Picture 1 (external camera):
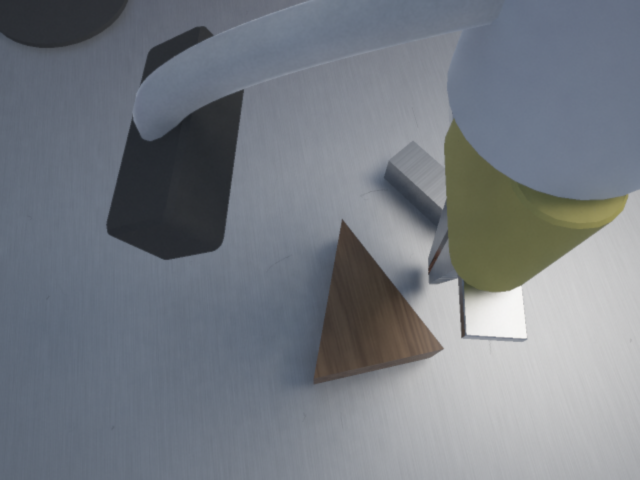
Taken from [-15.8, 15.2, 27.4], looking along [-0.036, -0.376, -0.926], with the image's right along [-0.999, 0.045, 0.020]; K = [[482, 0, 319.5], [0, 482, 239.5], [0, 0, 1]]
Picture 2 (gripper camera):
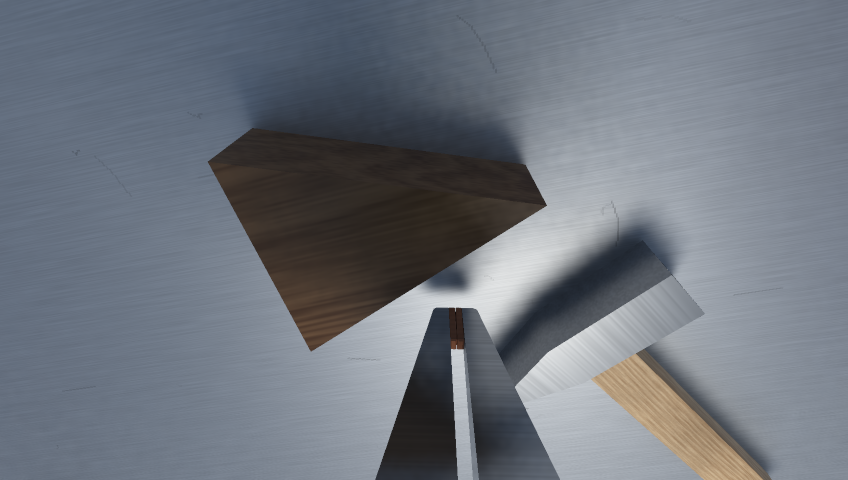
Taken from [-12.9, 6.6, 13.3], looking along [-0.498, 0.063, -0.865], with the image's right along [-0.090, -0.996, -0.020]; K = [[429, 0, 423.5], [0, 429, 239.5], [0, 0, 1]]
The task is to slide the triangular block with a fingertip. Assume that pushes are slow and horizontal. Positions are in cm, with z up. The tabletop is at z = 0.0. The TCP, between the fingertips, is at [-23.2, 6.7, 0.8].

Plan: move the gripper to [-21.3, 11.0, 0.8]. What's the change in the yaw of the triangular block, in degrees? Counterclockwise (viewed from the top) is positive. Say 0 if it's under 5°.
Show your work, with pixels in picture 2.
The push goes from [454, 311] to [329, 276].
In picture 2, it goes mostly left.
The center of mass is at [361, 223]. Projected to the push's height, it's at [364, 213].
The push's line passes below the center of mass.
Pushing left, below the center of mass, turns it clockwise.
Answer: -25

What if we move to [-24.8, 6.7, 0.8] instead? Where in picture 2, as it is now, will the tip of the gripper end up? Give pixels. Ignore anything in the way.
[457, 344]

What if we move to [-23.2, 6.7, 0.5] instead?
[454, 305]

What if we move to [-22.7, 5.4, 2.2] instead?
[493, 325]
